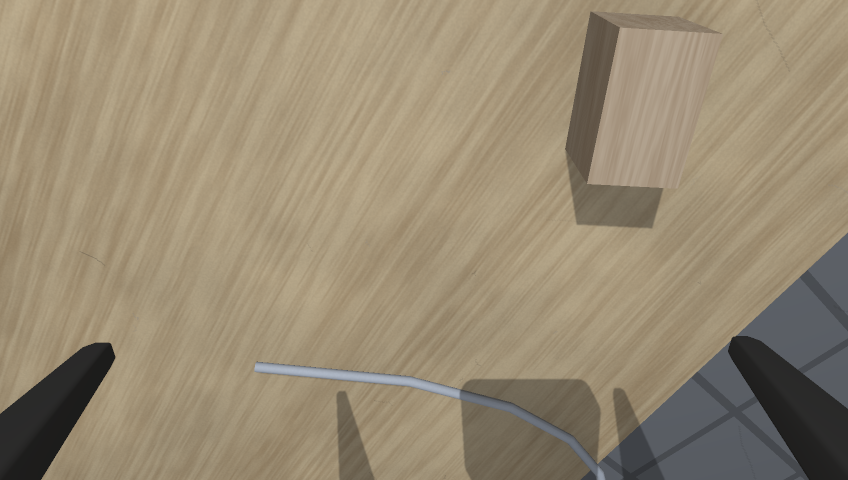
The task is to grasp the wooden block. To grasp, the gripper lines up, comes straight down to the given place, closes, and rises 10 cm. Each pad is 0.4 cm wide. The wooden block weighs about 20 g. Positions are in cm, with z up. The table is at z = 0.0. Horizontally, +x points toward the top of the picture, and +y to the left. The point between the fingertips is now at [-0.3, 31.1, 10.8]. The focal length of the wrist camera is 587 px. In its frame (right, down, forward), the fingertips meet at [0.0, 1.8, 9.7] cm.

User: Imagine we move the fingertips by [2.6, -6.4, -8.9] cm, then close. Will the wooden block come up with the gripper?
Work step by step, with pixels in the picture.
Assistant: Open fingertips: [466, 66] and [834, 63]
Their height above the table: 2.0 cm
Way in: clear.
The fingers overlap it by 0.9 cm from their tips.
Width at the pads: 2.6 cm
Once gripped, the pads press on it head-on.
Weight: about 20 g
Center of mass: [633, 99], 1.1 cm horizontally from the middle of where it's gripped
The pads can hold that.
Answer: Yes
